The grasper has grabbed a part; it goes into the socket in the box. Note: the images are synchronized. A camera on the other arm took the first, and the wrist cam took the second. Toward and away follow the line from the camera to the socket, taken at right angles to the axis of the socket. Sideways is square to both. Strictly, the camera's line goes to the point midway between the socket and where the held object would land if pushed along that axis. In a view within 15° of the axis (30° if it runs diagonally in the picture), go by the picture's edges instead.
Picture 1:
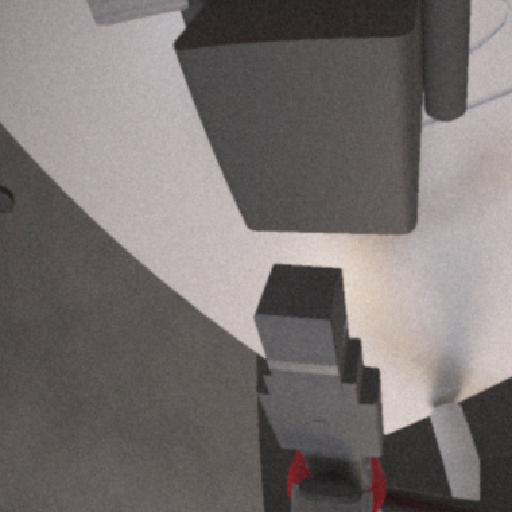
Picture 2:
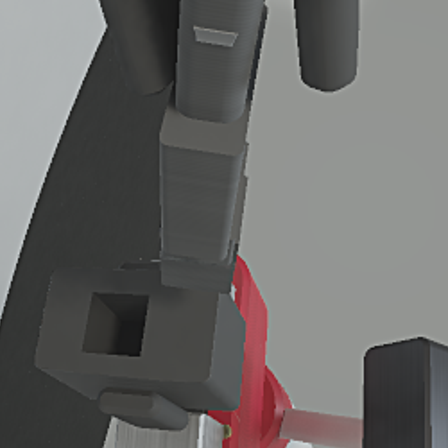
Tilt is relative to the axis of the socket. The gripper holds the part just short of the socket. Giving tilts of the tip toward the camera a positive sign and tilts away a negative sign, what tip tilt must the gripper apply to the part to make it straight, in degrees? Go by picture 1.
+14°

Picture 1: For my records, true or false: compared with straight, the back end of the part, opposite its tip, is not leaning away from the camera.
True

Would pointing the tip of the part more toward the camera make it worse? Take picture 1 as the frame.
No

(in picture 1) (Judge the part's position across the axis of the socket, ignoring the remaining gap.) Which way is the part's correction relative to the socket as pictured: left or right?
Right

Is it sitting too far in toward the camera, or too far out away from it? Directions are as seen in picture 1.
Too far in toward the camera

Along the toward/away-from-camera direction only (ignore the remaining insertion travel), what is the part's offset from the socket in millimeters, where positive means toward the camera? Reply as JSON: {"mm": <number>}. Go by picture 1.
{"mm": 21.7}

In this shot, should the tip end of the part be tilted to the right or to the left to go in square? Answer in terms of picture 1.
It should be tilted to the left.

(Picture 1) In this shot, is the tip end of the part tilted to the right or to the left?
It's tilted to the right.
